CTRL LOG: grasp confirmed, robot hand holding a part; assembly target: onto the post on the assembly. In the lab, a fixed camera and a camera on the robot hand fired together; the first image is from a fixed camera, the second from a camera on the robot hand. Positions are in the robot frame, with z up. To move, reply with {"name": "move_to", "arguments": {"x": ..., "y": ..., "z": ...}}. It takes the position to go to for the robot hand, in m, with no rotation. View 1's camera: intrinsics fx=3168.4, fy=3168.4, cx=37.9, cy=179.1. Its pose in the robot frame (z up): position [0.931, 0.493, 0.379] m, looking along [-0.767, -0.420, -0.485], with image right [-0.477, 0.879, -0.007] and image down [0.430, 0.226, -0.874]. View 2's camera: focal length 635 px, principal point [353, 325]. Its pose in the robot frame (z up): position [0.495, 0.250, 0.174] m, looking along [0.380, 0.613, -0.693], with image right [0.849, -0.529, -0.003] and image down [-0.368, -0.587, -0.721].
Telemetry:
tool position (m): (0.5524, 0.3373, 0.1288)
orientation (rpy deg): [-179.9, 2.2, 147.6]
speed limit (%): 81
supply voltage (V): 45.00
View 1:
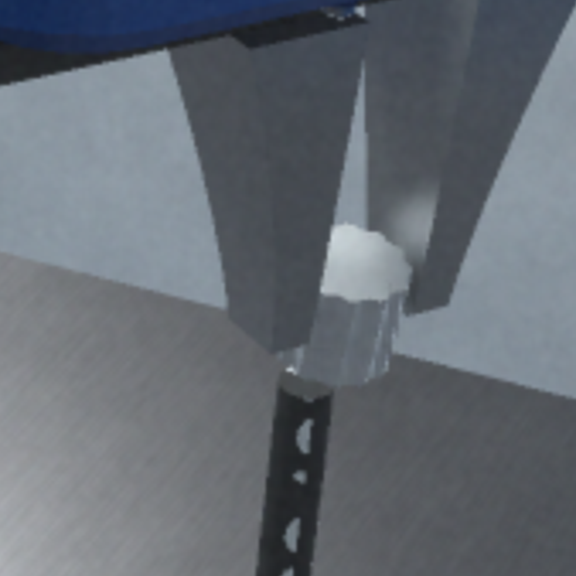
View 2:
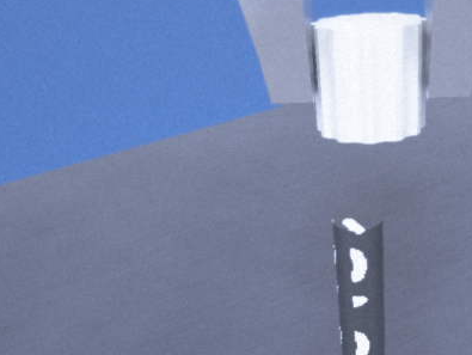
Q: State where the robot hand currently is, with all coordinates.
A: (0.5524, 0.3373, 0.1288)
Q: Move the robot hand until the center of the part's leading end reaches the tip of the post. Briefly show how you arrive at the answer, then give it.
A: Now at (0.5524, 0.3373, 0.1288)
Move by (-0.0070, -0.0067, -0.0122)
x: 0.5524 - 0.0070 = 0.5454
y: 0.3373 - 0.0067 = 0.3306
z: 0.1288 - 0.0122 = 0.1166
So: {"name": "move_to", "arguments": {"x": 0.5454, "y": 0.3306, "z": 0.1166}}
